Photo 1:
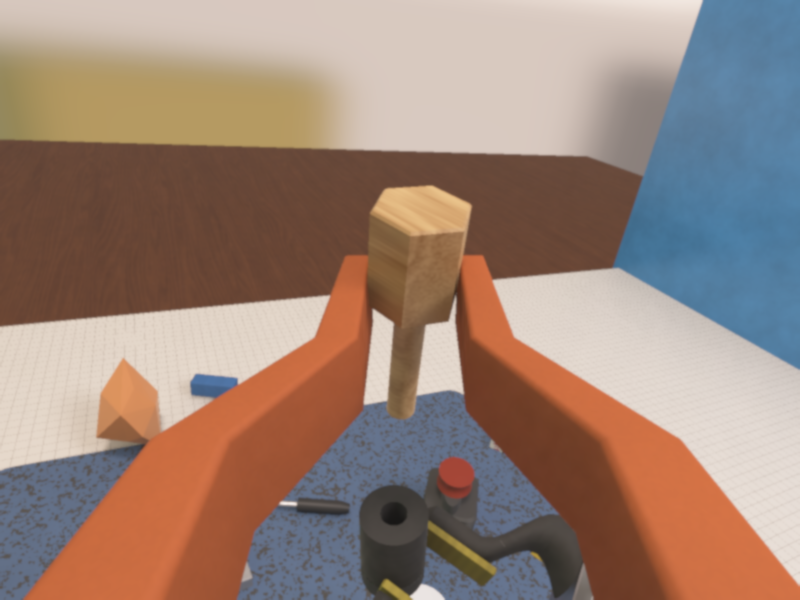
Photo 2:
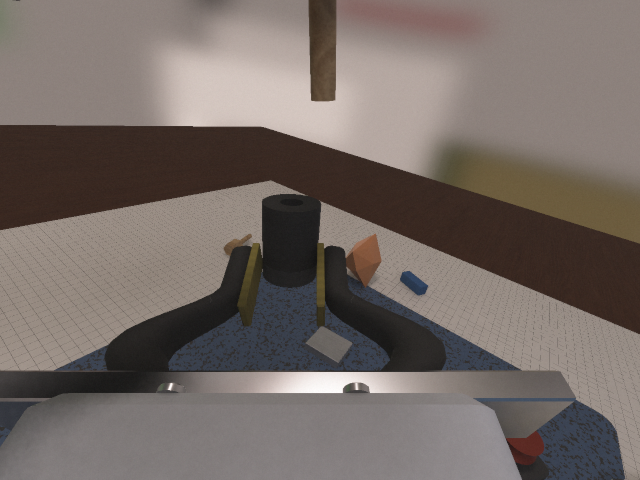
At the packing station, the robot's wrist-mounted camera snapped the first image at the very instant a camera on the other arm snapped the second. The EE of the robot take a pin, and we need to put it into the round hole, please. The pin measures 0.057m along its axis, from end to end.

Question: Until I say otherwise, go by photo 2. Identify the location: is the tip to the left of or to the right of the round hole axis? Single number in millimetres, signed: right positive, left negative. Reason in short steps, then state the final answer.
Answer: Tip at (323, 100), round hole at (291, 202)
Gap along the axis ≈ 30.4 mm
Pushed straight in, it lands at (316, 200)
Its miss has a component of 24.7 px right
Scale that way ≈ 3.07 px/mm
Offset = 24.7 / 3.07 = 8.0 mm
Answer: 8.0
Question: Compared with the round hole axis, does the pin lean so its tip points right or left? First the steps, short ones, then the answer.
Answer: Tip at (323, 100)
20 mm back along its center line: (322, 15)
If it were straight, that would be at (328, 16)
The difference has a component of 6.5 px left
At about 3.84 px/mm, that's 6.5 / 3.84 = 1.7 mm
Its back end leans asin(1.7 / 20) = 5° that way, so its tip points right
Answer: right
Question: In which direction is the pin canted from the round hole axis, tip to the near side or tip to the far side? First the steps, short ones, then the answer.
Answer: If it were straight, the pin would be seen about 90° from end-on
It's seen about 84° from end-on
Its back end leans 90 - 84 = 6° to the near side, so its tip points to the far side
Answer: far side
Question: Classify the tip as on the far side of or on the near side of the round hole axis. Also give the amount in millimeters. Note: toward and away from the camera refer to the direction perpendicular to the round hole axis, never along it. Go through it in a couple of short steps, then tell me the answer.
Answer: Photo 2: tip at (323, 100), round hole at (291, 202)
Photo 1: tip at (400, 408), round hole at (393, 513)
Let g be the gap along the axis, d the offset away from photo 2's camera, and s the offset to the right in photo 2
s ≈ 8.1 mm
In photo 2 it looks 29.8 mm out along the axis: 0.95 g + 0.3 d - 0.01 s = 29.8
In photo 1 it looks 1.1 mm across the axis (right is positive): -0.88 d + 0.47 s = 1.1
Solving: g = 30.5 mm, d = 3.1 mm
Answer: 3.1 mm to the far side
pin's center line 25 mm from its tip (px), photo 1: (408, 335)
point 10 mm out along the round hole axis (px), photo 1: (394, 489)
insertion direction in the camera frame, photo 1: [-0.03, 0.85, 0.53]
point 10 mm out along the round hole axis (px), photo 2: (292, 171)
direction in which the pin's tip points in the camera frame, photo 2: [0.01, 0.86, 0.51]
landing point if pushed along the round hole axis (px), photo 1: (398, 487)
